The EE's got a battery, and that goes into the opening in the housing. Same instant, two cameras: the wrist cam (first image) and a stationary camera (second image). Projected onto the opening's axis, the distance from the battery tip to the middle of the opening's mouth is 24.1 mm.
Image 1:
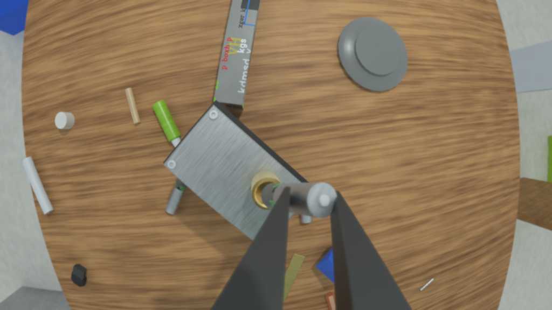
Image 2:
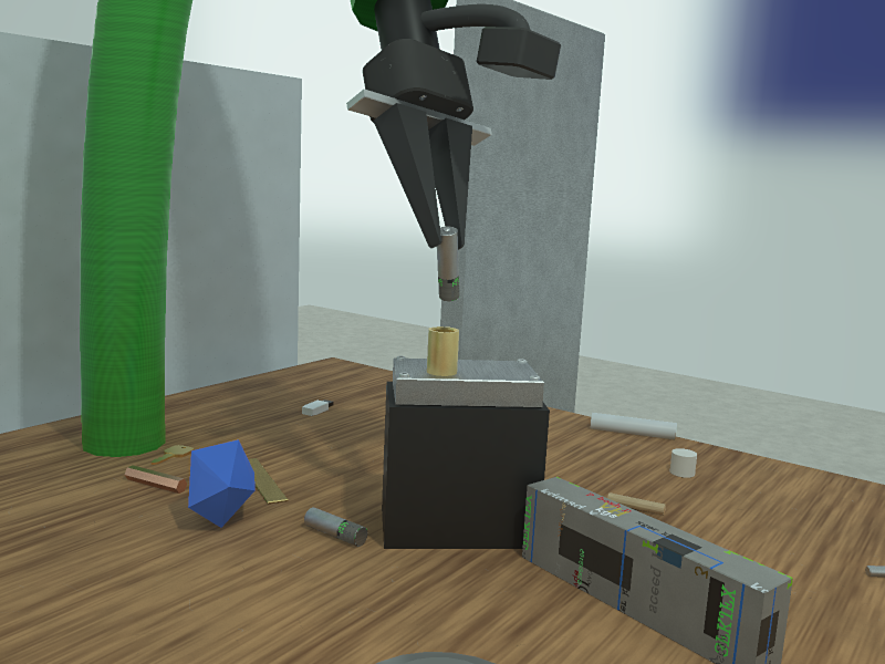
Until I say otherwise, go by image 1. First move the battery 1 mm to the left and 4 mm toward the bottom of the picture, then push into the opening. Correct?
Not yet. Swing the battery's back end 18° to the left and 10° toward the bottom of the picture, pivoting on its leading end. Then make that move, and slide it straight in.
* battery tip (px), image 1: (272,196)
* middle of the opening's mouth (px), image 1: (268,193)
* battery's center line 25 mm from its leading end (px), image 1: (293,197)
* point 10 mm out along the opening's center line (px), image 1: (269,197)
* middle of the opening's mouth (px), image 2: (443,329)
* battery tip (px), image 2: (449,296)
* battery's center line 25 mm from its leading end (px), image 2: (448,264)
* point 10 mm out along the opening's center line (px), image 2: (444,315)
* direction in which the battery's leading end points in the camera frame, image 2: [0.04, 0.85, 0.52]
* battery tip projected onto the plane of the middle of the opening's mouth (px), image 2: (447,330)
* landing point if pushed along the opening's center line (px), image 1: (269,187)
